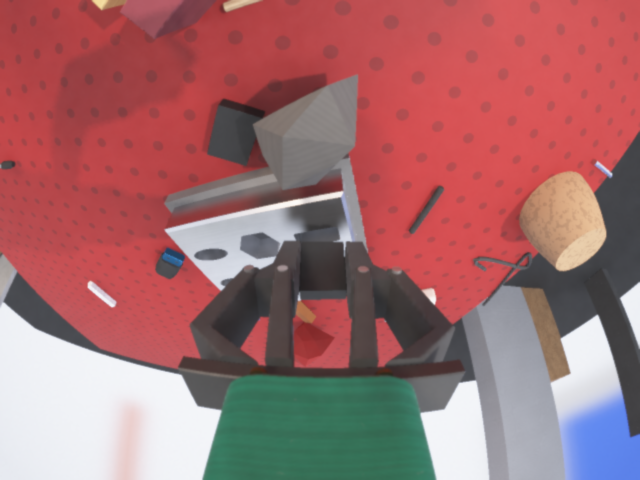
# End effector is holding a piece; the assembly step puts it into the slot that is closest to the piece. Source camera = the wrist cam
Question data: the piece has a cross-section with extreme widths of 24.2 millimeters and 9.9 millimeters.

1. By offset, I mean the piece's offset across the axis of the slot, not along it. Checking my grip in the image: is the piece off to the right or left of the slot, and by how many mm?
Right, 3 mm
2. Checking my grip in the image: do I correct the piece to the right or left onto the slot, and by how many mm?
Left, 3 mm
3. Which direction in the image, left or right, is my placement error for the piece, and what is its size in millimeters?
Right, 3 mm
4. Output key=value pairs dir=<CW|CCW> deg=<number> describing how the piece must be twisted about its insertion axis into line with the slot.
dir=CCW deg=14
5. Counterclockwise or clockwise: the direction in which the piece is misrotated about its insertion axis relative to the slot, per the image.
clockwise
